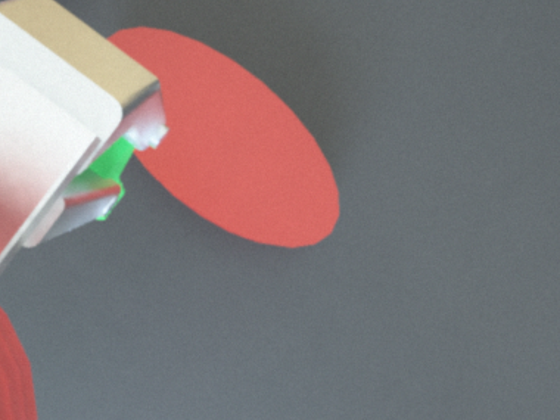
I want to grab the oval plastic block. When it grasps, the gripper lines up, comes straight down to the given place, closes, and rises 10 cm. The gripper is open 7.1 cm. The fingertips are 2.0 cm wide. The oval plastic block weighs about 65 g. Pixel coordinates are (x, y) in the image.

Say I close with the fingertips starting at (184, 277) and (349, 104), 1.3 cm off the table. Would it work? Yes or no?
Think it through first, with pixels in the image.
Way in: clear.
The fingers overlap it by 1.6 cm from their tips.
Width at the pads: 3.7 cm
Once gripped, the pads press on it about 10° from head-on.
Weight: about 65 g
Center of mass: (215, 142), 2.1 cm horizontally from the middle of where it's gripped
The pads can hold that.
Answer: Yes
